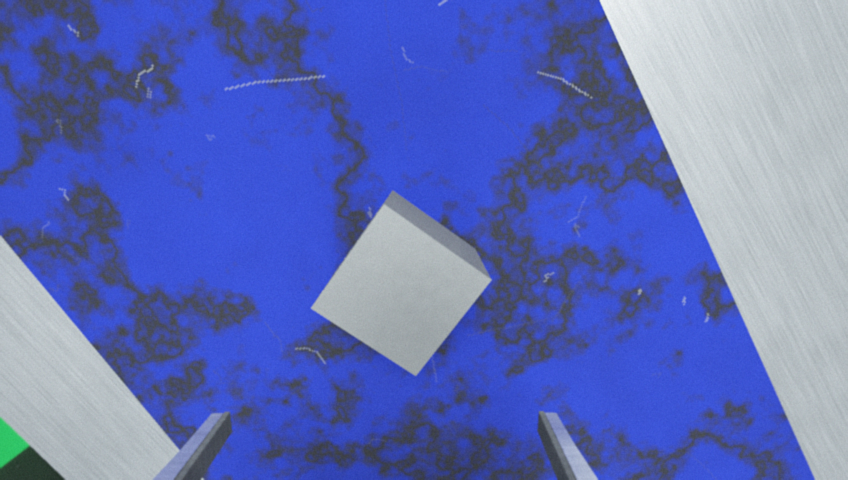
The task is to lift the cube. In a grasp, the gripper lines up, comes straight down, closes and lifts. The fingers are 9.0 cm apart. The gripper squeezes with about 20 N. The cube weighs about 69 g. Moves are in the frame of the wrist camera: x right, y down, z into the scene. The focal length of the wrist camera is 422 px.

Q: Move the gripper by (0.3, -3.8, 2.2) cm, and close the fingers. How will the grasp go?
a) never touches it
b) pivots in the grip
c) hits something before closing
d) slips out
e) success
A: e
